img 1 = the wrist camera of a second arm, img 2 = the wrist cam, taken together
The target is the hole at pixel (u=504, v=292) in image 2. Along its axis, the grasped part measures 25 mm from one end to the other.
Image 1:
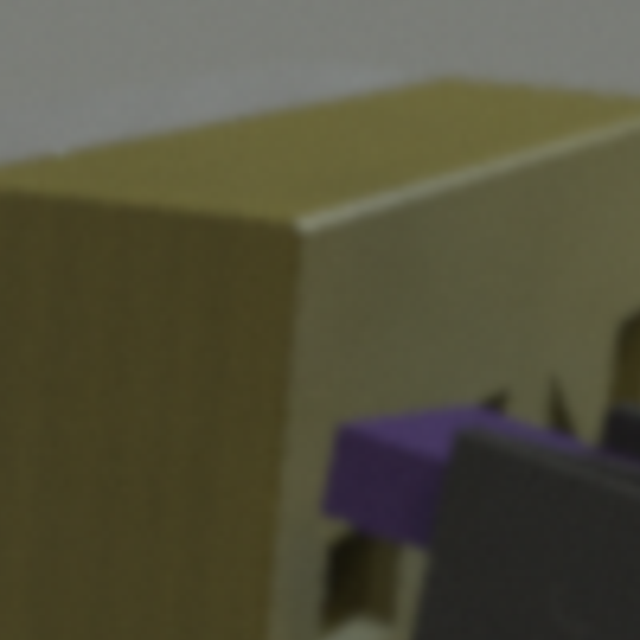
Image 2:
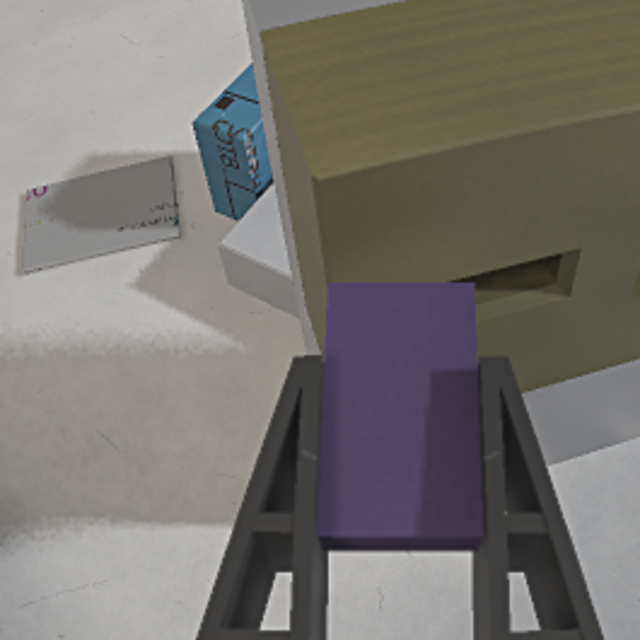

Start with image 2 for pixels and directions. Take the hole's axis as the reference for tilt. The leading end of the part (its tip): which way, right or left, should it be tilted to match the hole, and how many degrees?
Left, 18.9°

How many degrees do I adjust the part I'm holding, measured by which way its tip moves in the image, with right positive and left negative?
-18.9°

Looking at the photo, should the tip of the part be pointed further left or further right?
It should be pointed further left.

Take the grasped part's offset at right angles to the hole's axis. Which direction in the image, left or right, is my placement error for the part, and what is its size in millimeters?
Left, 10 mm

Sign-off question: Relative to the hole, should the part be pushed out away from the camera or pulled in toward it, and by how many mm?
Out away from the camera, 15 mm
